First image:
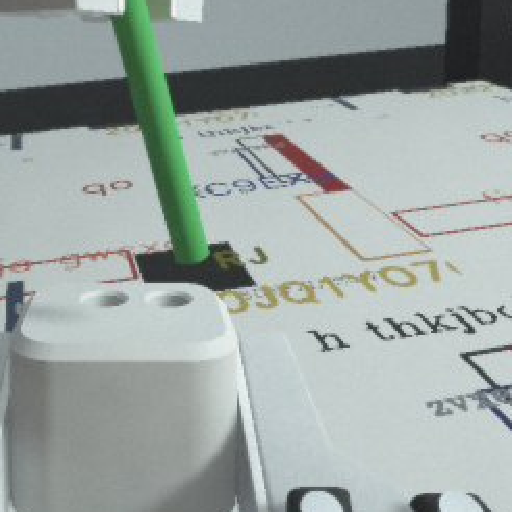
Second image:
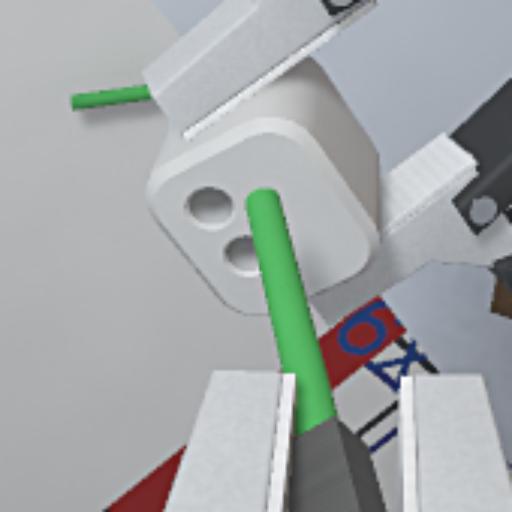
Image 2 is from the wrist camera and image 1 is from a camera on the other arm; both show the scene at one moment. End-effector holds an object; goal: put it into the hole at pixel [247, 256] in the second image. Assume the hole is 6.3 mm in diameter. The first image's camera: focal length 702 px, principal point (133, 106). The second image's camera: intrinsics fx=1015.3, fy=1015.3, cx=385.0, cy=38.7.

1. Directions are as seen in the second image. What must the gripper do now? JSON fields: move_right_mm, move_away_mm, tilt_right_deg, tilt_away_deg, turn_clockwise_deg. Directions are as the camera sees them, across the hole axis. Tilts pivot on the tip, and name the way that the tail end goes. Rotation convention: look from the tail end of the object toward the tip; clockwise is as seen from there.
{"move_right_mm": -0.6, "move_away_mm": 16.8, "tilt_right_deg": -16, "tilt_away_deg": -5, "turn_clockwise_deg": 0}
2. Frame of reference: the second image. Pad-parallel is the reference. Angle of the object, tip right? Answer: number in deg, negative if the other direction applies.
-15
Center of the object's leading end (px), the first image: (192, 255)
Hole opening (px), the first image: (104, 298)
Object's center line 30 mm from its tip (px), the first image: (134, 36)
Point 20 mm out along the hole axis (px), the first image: (103, 165)
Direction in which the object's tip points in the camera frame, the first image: [0.25, 0.94, 0.22]
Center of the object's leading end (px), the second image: (262, 201)
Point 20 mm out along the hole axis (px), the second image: (229, 354)
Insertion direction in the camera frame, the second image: [-0.01, -0.43, 0.90]
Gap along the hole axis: 9.8 mm
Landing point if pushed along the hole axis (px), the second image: (269, 160)
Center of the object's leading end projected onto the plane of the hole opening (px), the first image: (191, 328)
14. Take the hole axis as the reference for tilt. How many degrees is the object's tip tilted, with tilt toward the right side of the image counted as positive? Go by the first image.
14°
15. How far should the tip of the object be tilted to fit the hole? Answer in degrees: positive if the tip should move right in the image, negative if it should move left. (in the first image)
-14°
